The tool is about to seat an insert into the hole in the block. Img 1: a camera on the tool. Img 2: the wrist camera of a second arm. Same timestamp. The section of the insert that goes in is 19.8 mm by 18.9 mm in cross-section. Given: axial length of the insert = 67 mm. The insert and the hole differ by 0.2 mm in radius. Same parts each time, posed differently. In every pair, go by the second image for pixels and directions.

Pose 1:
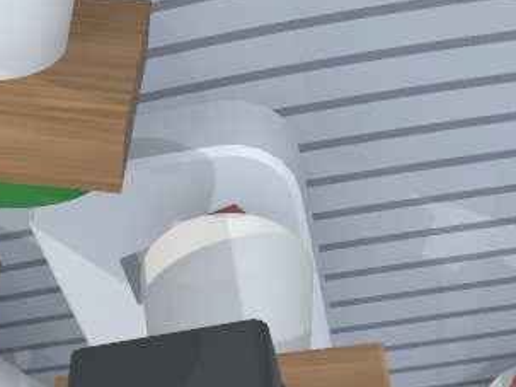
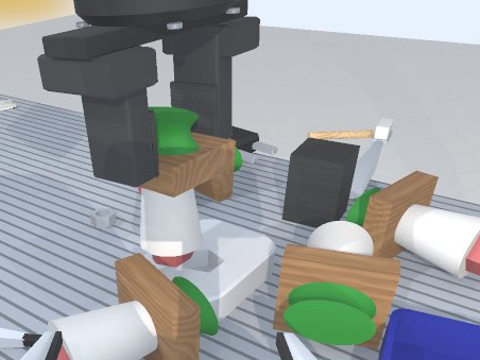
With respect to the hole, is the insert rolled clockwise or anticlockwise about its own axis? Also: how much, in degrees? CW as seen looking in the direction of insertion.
4.7° clockwise

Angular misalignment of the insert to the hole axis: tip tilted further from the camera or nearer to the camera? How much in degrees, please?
2.1° nearer
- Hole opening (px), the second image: [202, 260]

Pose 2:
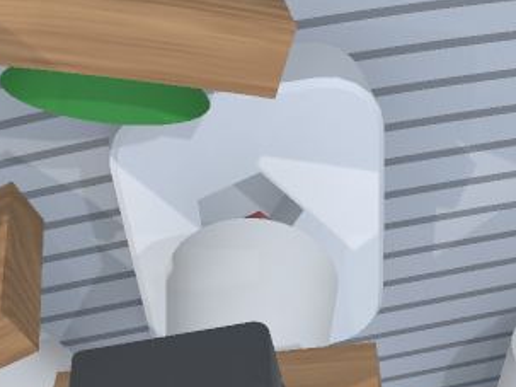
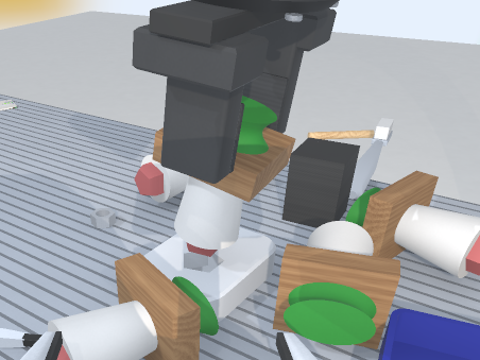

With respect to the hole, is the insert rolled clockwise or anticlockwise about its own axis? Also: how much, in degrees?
6.3° anticlockwise

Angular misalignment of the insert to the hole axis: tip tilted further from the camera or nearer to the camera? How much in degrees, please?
7.2° further
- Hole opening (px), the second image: [202, 260]

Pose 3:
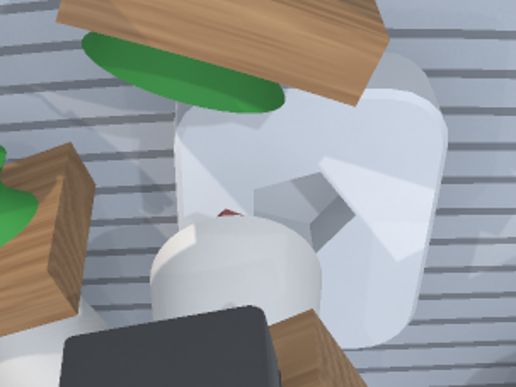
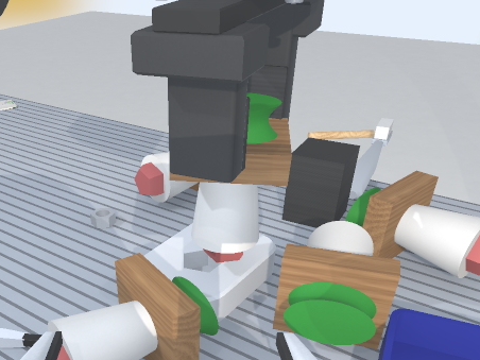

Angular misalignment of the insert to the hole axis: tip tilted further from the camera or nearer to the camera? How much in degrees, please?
2.1° further
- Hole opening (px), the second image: [202, 260]
